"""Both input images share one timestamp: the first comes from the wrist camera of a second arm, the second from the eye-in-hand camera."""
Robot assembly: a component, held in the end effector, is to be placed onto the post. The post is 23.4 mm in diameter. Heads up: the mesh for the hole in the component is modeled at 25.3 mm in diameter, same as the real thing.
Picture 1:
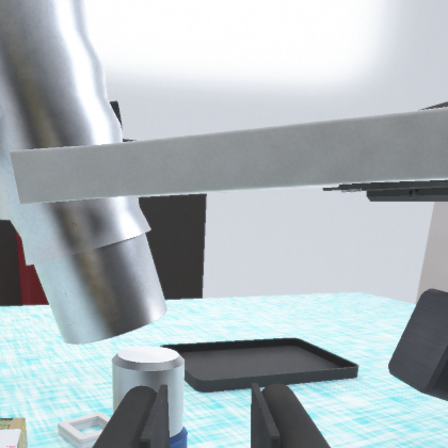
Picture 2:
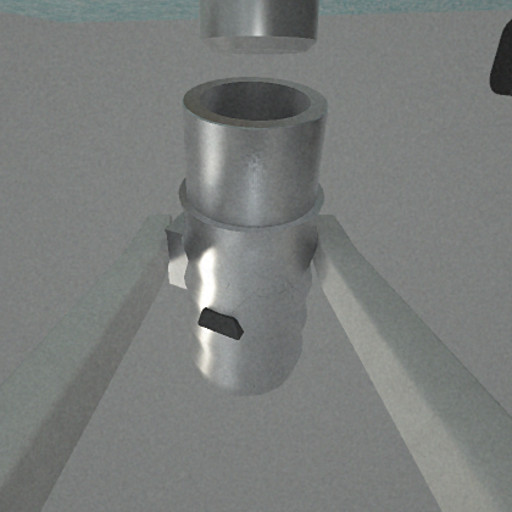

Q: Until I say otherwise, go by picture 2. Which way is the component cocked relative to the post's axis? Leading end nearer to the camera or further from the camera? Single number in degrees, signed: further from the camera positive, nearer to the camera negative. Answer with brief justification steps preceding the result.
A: If it were straight, the component would be seen about 92° from end-on
It's seen about 110° from end-on
Its rear end leans 110 - 92 = 18° further from the camera, so its leading end points nearer to the camera
Answer: -18
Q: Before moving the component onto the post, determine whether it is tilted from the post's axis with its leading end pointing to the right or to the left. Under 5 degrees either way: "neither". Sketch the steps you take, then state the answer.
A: Leading end at (255, 99)
50 mm back along its center line: (248, 267)
If it were straight, that would be at (251, 297)
The difference has a component of 4.4 px to the left
At about 3.64 px/mm, that's 4.4 / 3.64 = 1.2 mm
Its rear end leans asin(1.2 / 50) = 1° that way, so its leading end points to the right
Answer: neither
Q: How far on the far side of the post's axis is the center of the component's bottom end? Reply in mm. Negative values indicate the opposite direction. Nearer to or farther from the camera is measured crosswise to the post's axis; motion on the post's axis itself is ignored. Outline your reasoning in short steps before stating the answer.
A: Picture 2: leading end at (255, 99), post at (257, 51)
Picture 1: leading end at (116, 324), post at (148, 354)
Let g be the gap along the axis, d the offset away from picture 2's camera, and s the offset to the right in picture 2
s ≈ -0.4 mm
In picture 2 it looks 10.1 mm out along the axis: 1.0 g + 0.05 d = 10.1
In picture 1 it looks -10.0 mm across the axis (right is positive): -0.99 d + 0.12 s = -10.0
Solving: g = 9.6 mm, d = 10.1 mm
Answer: 10.1
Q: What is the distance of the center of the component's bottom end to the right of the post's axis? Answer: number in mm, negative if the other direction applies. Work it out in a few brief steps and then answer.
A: Leading end at (255, 99), post at (257, 51)
Gap along the axis ≈ 9.6 mm
Pushed straight on, it lands at (255, 54)
Its miss has a component of 1.8 px to the left
Scale that way ≈ 4.74 px/mm
Offset = 1.8 / 4.74 = 0.4 mm
Answer: -0.4
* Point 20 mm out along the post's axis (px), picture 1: (148, 291)
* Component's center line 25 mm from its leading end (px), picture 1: (88, 243)
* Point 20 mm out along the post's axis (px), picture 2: (256, 151)
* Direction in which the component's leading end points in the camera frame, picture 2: [0.02, -0.82, -0.57]
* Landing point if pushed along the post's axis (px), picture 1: (116, 354)
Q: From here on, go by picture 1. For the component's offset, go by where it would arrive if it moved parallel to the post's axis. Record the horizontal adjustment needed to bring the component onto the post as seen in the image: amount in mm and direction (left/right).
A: 10.0 mm right
